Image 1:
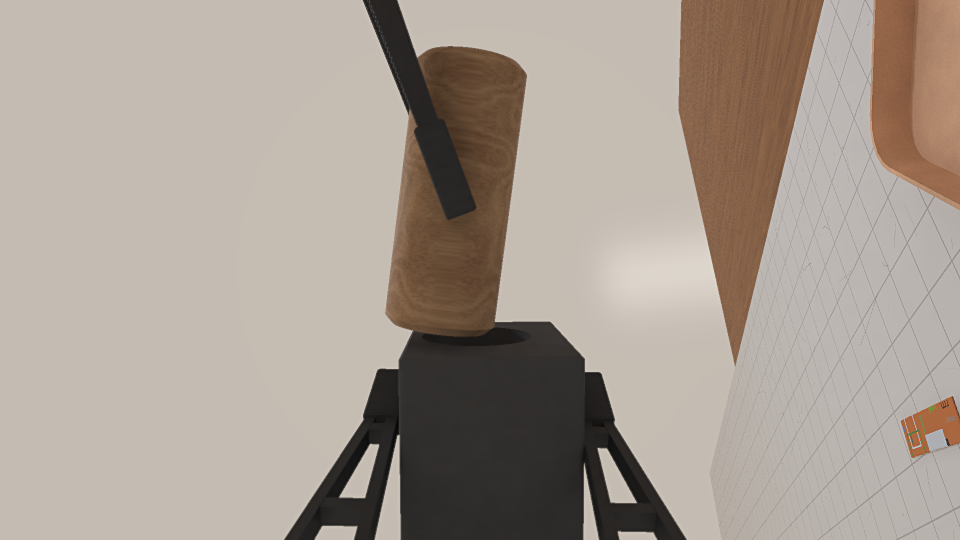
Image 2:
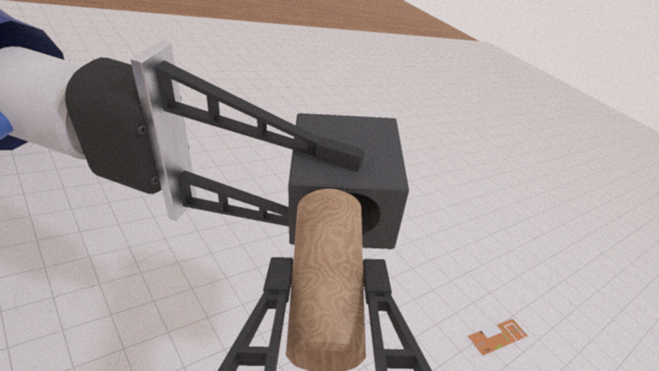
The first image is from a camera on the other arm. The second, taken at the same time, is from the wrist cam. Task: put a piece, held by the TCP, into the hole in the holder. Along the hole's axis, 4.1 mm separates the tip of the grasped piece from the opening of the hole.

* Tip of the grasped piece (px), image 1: [439, 326]
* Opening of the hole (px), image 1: [477, 335]
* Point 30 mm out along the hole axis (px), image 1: [476, 225]
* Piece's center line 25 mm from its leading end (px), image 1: [451, 230]
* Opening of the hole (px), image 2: [348, 215]
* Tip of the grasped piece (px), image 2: [329, 206]
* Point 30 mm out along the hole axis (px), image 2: [350, 268]
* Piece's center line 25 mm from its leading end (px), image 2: [328, 255]
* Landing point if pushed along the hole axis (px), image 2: [329, 199]
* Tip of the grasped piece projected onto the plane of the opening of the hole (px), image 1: [439, 342]
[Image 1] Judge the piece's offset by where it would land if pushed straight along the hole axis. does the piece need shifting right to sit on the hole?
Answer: yes
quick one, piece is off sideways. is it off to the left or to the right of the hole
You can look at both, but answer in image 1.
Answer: to the left
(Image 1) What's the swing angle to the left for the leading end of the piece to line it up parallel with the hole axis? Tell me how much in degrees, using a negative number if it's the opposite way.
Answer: -7.5
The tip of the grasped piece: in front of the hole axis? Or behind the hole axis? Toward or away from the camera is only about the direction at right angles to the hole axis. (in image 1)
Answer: In front
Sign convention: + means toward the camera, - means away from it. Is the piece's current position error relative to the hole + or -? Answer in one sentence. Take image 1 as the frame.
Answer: The error is +.
